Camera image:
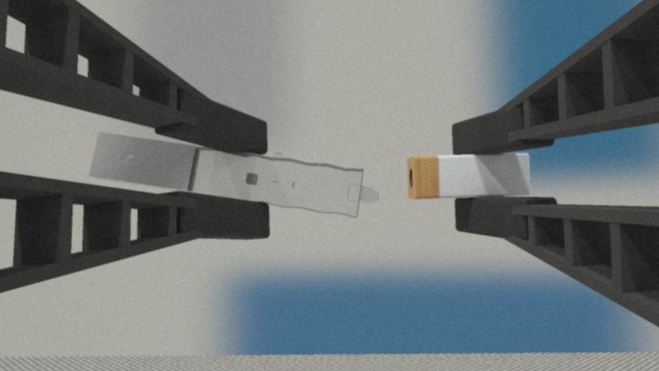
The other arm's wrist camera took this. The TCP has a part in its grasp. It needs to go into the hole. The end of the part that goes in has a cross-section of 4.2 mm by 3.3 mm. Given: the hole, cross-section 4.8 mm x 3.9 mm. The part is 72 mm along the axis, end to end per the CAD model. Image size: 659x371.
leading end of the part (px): (378, 196)
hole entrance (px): (411, 178)
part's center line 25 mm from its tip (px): (281, 182)
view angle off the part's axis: 84 degrees
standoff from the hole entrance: 8 mm
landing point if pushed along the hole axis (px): (411, 195)
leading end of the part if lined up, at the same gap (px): (378, 179)
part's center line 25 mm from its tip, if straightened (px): (280, 199)
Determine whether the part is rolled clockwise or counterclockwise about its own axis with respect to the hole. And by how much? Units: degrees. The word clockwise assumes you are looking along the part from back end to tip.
Hard to tell from this view: somewhere between 1 degree counterclockwise and 30 degrees counterclockwise. A closer look or another angle would help.
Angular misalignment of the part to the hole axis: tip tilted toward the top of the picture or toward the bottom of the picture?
down
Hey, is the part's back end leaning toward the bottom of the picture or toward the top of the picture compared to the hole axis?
up
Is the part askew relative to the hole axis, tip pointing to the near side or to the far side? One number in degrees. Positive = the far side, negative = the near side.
-1
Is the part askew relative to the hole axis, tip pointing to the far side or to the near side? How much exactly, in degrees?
near side, 1 degree
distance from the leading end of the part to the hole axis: 4 mm
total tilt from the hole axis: 10 degrees
